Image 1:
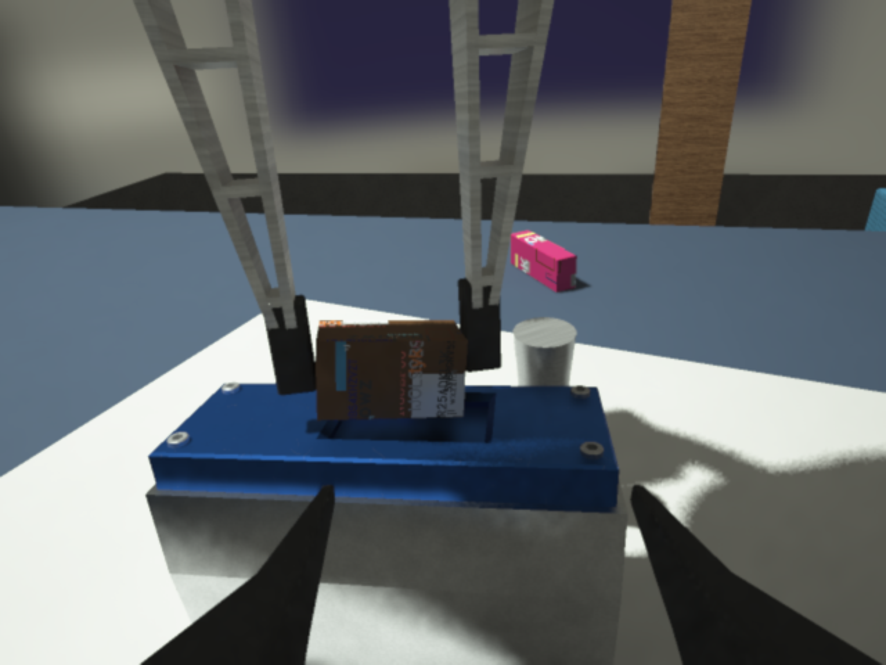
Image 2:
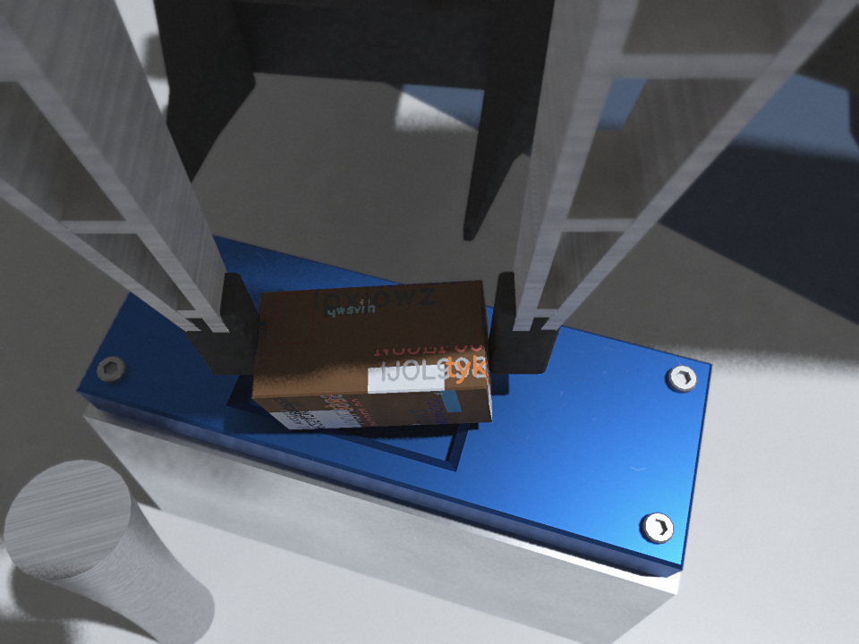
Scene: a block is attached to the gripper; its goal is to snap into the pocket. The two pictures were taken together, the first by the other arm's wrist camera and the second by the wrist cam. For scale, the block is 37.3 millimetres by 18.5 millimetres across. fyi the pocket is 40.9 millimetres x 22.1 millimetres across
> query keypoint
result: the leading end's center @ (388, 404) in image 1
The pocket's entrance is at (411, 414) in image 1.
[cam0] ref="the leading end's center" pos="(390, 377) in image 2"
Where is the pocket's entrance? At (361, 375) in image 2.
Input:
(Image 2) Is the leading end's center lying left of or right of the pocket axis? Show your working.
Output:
Leading end at (390, 377), pocket at (361, 375)
Gap along the axis ≈ 2.9 mm
Pushed straight in, it lands at (391, 383)
Its miss has a component of 27.5 px right
Scale that way ≈ 5.27 px/mm
Offset = 27.5 / 5.27 = 5.2 mm
=> right

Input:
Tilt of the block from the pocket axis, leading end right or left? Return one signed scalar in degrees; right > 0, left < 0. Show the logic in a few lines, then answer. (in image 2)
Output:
Leading end at (390, 377)
20 mm back along its center line: (369, 340)
If it were straight, that would be at (383, 331)
The difference has a component of 15.8 px left
At about 6.17 px/mm, that's 15.8 / 6.17 = 2.6 mm
Its tail end leans asin(2.6 / 20) = 7° that way, so its leading end points right
=> +7

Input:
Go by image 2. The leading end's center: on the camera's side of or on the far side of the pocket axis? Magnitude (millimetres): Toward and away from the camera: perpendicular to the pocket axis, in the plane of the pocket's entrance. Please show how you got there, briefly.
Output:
Image 2: leading end at (390, 377), pocket at (361, 375)
Image 1: leading end at (388, 404), pocket at (411, 414)
Let g be the gap along the axis, d the offset away from image 2's camera, and s the offset to the right in image 2
s ≈ 5.2 mm
In image 2 it looks -1.7 mm out along the axis: 0.39 g + 0.92 d - 0.04 s = -1.7
In image 1 it looks 3.2 mm out along the axis: 0.87 g - 0.48 d - 0.13 s = 3.2
Solving: g = 2.9 mm, d = -2.8 mm
=> camera's side, 2.8 mm

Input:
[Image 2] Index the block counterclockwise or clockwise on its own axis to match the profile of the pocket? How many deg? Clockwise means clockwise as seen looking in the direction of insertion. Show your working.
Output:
Across its leading end, its midline runs from (293, 382) to (490, 373)
Matched to the pocket, that would run from (298, 355) to (487, 401)
So it's rolled about 17° counterclockwise
=> clockwise, 17°

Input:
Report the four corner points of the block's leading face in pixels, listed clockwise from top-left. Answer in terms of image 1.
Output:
(320, 392), (450, 390), (462, 417), (316, 421)

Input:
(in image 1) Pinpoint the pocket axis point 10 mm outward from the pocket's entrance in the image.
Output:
(408, 381)

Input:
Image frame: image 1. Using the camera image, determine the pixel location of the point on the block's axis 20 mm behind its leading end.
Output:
(390, 334)

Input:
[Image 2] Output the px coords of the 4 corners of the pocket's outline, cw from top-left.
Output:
(283, 299), (479, 352), (448, 458), (240, 398)

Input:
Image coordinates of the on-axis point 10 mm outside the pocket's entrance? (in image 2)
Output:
(356, 354)

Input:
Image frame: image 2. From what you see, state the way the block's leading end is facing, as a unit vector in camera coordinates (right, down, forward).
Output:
[0.12, 0.37, 0.92]

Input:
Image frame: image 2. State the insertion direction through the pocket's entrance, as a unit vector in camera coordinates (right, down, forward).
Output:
[0.01, 0.44, 0.90]

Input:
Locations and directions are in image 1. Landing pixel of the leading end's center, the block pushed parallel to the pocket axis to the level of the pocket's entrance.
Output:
(389, 413)
